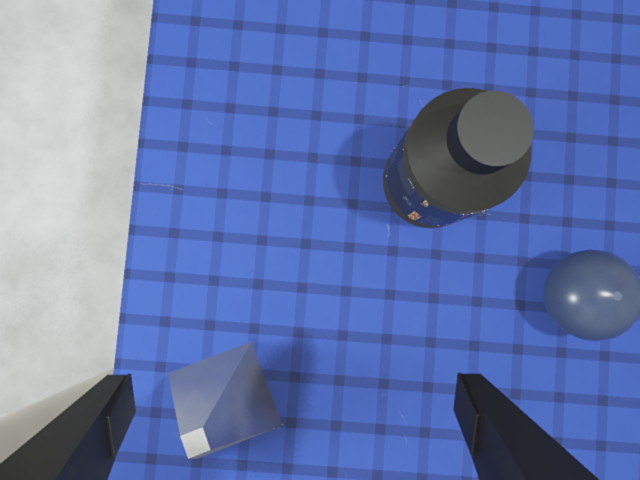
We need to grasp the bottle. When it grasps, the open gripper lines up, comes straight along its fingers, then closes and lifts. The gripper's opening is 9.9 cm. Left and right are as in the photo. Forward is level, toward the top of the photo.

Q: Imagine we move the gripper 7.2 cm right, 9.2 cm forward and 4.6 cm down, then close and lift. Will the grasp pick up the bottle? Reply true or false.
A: true

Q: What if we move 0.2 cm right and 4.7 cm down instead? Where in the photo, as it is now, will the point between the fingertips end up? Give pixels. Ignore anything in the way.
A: (303, 368)

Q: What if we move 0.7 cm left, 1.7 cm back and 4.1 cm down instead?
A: (278, 415)

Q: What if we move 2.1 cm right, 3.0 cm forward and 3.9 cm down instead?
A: (352, 291)

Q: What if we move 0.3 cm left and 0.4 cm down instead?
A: (287, 389)

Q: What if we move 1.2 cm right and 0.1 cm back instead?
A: (334, 394)

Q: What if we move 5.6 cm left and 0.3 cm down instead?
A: (114, 391)

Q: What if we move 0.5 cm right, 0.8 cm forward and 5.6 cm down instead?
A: (311, 344)
